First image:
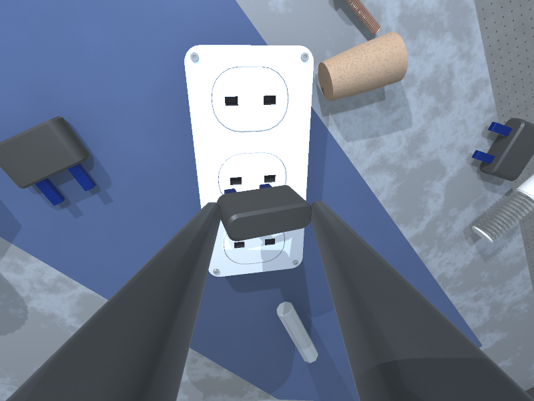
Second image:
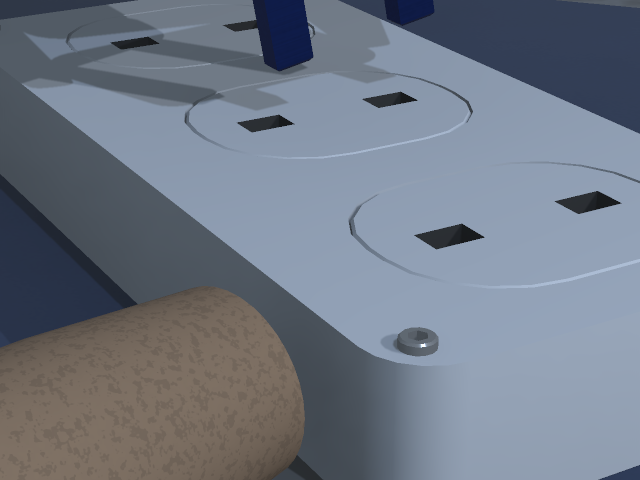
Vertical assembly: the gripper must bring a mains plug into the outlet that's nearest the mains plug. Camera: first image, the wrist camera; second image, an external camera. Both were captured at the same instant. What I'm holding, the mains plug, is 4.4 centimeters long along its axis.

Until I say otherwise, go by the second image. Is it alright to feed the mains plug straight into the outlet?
No. Swing the mains plug's rear end 9 degrees right and 5 degrees away from the camera, pivoting on its tip. Move the mains plug 3.4 mm left and 4.3 mm towards the camera. Then slide it straight in.

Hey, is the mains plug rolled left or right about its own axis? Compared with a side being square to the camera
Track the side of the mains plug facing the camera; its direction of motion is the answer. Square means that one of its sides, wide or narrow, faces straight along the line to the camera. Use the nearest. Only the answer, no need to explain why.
right
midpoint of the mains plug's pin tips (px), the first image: [246, 189]
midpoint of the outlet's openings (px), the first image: [253, 179]
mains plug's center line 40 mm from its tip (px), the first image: [269, 219]
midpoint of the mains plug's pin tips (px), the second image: [351, 40]
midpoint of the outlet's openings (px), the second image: [329, 111]
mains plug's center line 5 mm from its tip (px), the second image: [346, 9]
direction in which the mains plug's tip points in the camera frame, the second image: [0.16, 0.87, 0.47]
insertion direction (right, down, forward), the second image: [0.00, 0.91, 0.41]
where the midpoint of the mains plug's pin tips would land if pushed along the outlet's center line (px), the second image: [350, 102]
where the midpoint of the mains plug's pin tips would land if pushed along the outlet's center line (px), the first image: [245, 183]
